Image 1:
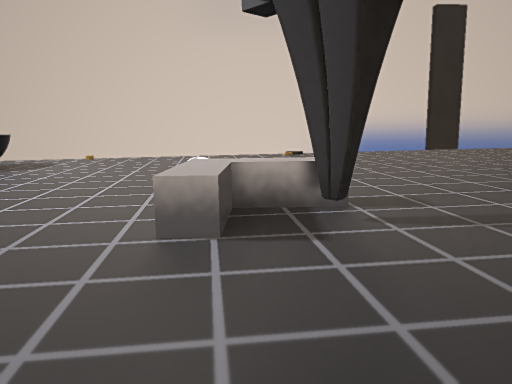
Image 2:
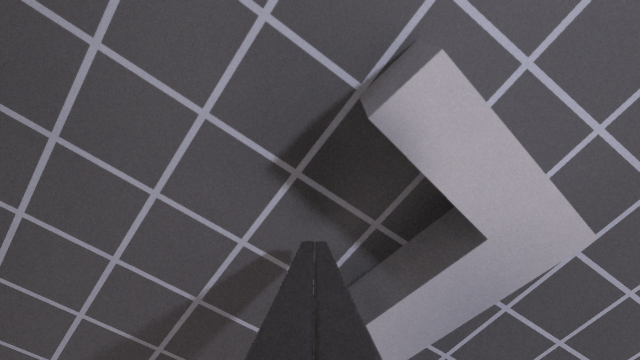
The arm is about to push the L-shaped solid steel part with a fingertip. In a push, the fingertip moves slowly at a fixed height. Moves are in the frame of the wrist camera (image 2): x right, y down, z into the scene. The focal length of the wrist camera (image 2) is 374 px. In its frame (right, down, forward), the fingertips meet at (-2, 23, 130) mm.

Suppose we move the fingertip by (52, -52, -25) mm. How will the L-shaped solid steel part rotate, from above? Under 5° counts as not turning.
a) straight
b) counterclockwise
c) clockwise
c
